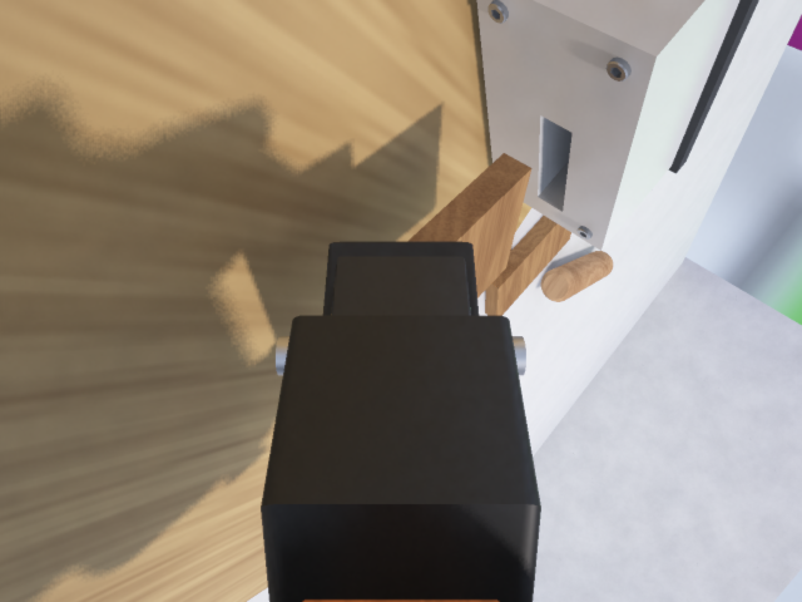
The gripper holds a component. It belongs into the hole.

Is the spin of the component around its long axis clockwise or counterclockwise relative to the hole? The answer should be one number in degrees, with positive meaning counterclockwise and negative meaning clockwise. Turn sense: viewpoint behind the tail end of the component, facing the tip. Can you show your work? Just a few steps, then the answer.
Across its tip, its midline runs from [493, 208] to [518, 223]
Matched to the hole, that would run from [493, 208] to [518, 223]
So it's rolled about 0°
Final answer: 0
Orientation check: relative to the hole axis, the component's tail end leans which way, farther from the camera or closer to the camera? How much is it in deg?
Closer, 17°
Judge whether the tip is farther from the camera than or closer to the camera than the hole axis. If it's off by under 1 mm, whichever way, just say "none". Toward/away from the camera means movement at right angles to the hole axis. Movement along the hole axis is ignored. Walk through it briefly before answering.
Tip at [505, 215], hole at [552, 168]
Gap along the axis ≈ 19.7 mm
Pushed straight in, it lands at [559, 152]
Its miss has a component of 16.9 px closer to the camera
Scale that way ≈ 2.12 px/mm
Offset = 16.9 / 2.12 = 8.0 mm
Final answer: Closer
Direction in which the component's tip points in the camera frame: [0.65, -0.64, 0.41]
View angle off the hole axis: 63°
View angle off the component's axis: 52°
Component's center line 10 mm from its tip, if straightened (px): [477, 248]
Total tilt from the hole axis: 17°
